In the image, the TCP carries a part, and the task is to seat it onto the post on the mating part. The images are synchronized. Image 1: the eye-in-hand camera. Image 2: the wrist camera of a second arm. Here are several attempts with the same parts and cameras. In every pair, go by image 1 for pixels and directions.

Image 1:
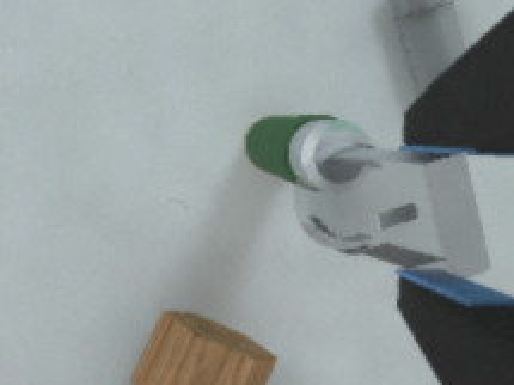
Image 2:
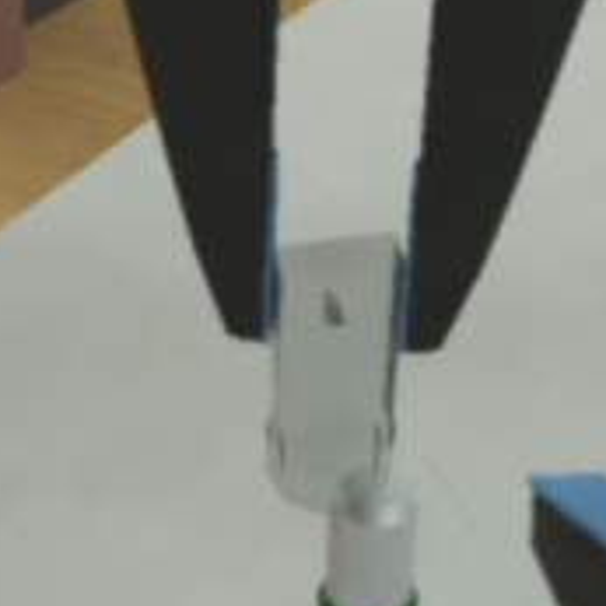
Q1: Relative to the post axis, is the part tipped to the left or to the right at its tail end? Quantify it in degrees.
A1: Right, 11°
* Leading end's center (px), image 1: (343, 196)
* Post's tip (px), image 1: (340, 156)
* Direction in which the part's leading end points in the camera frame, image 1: [-0.39, 0.00, 0.92]
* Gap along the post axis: 4.4 mm

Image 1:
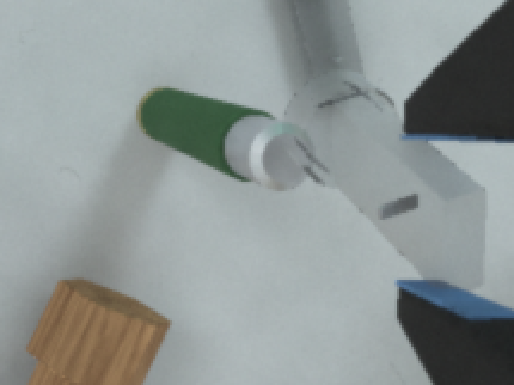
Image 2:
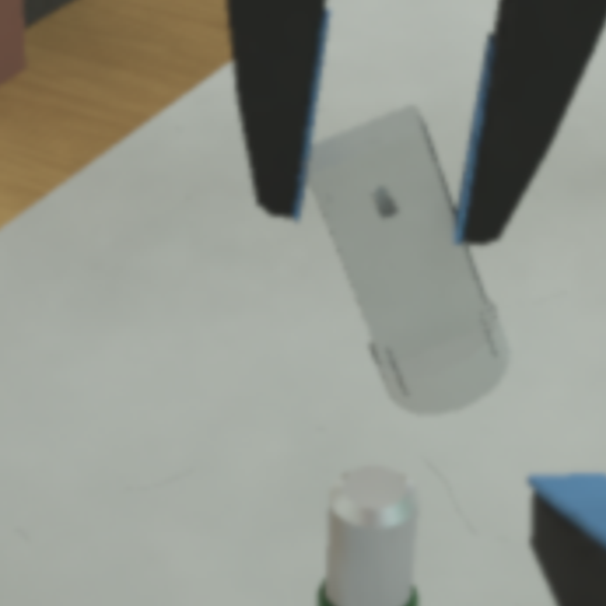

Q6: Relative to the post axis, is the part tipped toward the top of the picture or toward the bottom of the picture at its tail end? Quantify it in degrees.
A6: Down, 17°
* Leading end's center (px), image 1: (331, 119)
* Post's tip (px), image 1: (285, 158)
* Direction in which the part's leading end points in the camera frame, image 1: [-0.46, -0.42, 0.78]
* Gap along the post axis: 23.5 mm

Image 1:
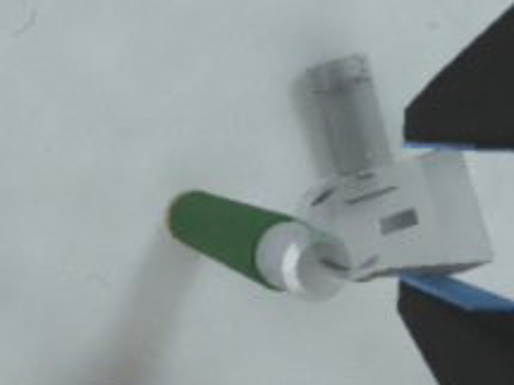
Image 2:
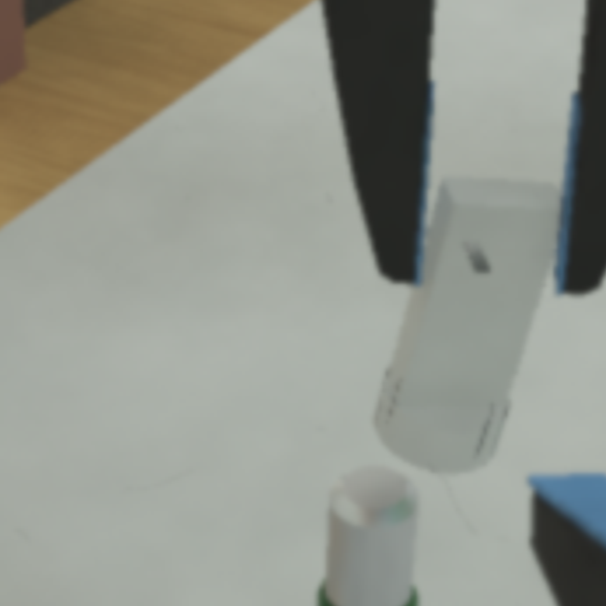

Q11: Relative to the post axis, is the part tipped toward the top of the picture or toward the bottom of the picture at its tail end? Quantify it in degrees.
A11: Up, 9°
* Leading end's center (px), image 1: (342, 228)
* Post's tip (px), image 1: (320, 267)
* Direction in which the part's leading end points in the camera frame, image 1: [-0.39, 0.16, 0.90]
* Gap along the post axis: 11.5 mm

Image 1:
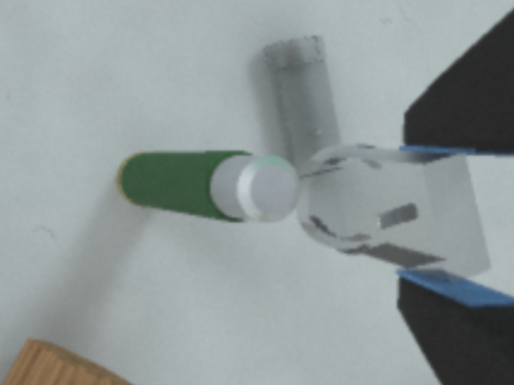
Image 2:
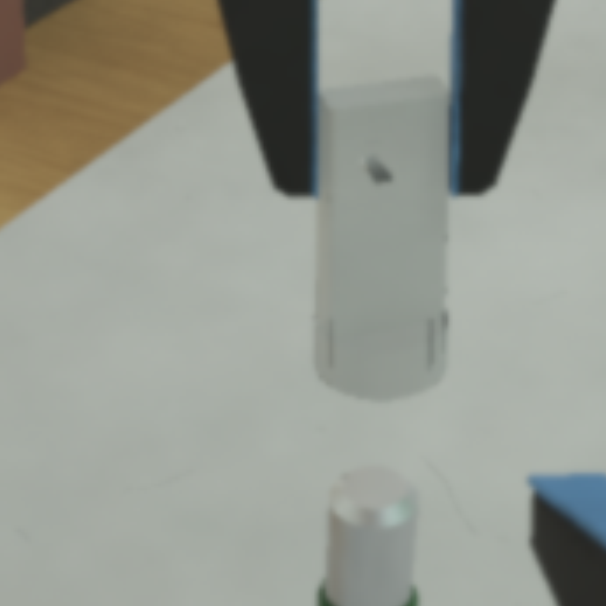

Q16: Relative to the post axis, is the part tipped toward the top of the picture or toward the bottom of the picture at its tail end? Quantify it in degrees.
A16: Down, 2°
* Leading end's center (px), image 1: (343, 196)
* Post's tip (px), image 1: (273, 189)
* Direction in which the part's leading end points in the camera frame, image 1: [-0.39, 0.00, 0.92]
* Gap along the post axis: 26.6 mm

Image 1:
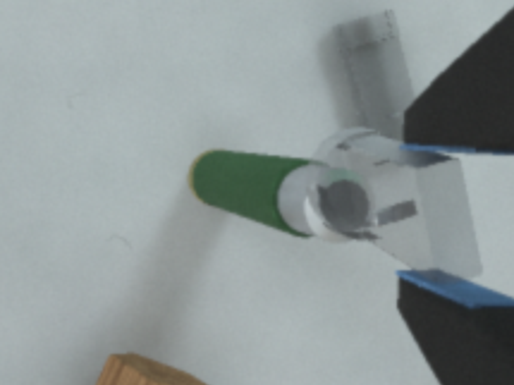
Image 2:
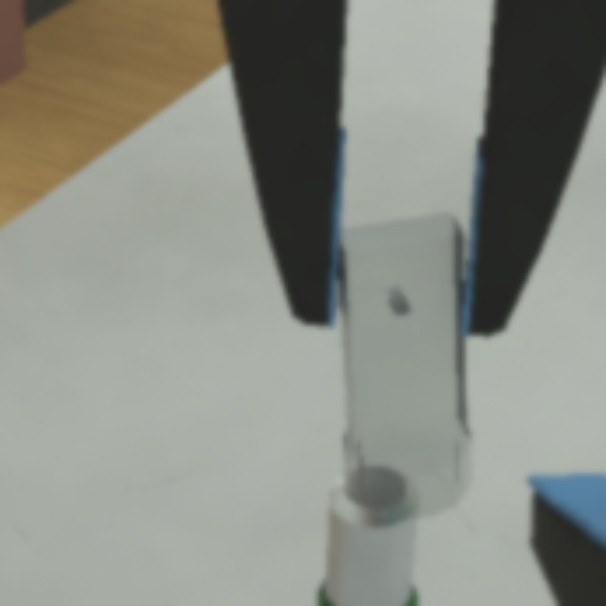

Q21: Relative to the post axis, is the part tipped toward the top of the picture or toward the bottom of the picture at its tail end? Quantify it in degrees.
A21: Down, 5°
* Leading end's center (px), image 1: (355, 180)
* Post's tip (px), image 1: (343, 206)
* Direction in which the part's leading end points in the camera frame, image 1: [-0.31, -0.09, 0.95]
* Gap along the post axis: 2.7 mm

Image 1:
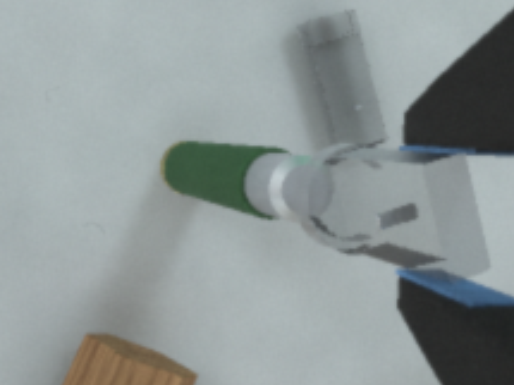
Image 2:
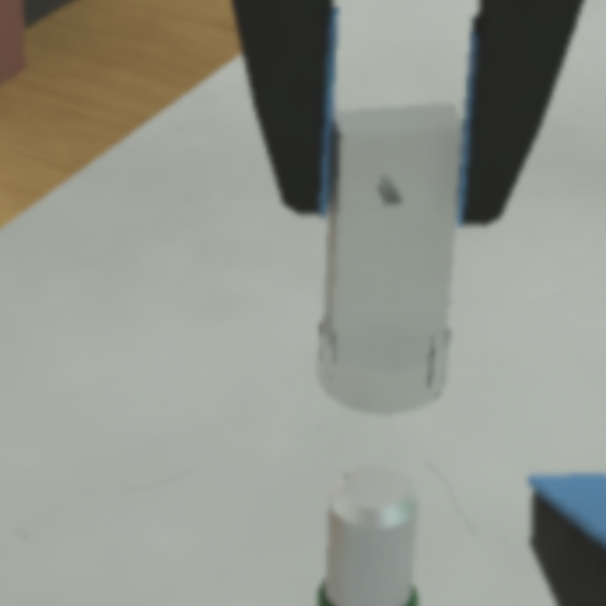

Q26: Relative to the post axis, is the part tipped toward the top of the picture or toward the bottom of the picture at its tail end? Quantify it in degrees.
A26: 0°
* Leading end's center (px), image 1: (343, 196)
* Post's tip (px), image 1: (304, 189)
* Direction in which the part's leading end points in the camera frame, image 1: [-0.39, 0.00, 0.92]
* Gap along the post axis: 21.7 mm
